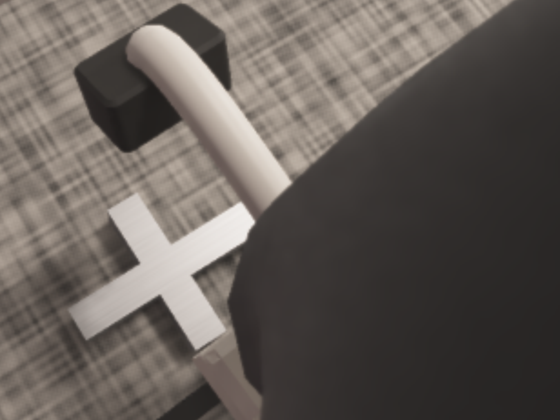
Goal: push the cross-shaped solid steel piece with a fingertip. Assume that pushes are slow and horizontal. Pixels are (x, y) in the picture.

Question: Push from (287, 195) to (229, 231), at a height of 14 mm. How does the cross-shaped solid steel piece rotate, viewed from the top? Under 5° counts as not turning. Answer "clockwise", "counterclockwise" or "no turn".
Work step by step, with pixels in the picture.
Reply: In the picture, it goes mostly left.
The center of mass is at (164, 272).
The push's line passes through the center of mass.
Pushing left, through the center of mass, slides it with almost no turn.
Answer: no turn
